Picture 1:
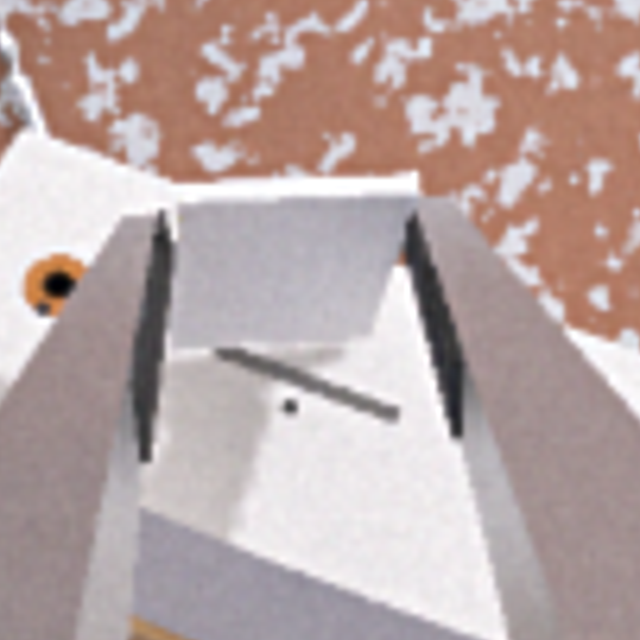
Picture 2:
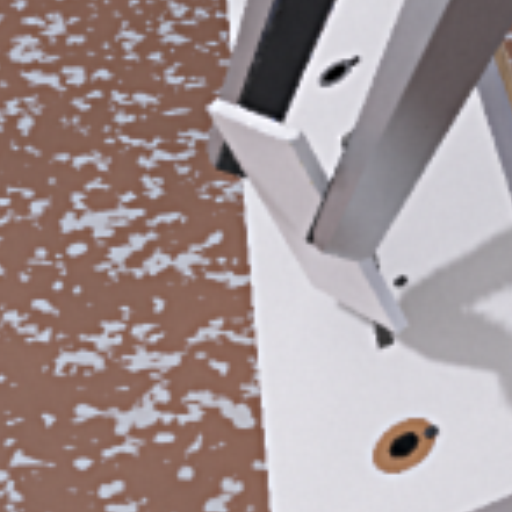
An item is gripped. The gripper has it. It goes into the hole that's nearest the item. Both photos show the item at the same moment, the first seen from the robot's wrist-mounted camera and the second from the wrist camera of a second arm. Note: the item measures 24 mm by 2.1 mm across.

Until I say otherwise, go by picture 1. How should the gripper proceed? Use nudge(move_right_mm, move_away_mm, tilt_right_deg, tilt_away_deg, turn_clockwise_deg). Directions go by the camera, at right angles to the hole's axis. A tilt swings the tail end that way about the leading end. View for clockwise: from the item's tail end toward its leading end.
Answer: nudge(4.7, -3.1, -4, 4, 30)
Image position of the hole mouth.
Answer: [303, 380]
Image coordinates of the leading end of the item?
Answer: [267, 338]
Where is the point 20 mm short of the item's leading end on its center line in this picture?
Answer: [286, 250]
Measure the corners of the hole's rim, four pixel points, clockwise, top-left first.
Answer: [212, 336], [403, 408], [396, 425], [204, 352]
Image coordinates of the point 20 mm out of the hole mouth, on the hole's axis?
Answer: [315, 287]
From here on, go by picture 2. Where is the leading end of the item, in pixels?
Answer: [358, 305]
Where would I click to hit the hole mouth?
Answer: [376, 294]
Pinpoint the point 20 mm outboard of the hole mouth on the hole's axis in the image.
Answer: [310, 193]
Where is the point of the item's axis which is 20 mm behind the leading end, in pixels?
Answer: [294, 193]
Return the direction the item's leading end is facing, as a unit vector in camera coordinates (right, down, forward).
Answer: [0.47, 0.63, 0.62]
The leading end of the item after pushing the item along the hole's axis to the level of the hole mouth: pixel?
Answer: [370, 322]
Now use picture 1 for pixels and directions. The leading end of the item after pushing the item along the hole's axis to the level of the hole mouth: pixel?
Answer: [266, 353]
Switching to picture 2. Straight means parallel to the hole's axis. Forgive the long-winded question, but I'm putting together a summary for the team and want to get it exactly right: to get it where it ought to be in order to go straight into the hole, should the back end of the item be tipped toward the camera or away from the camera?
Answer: Toward
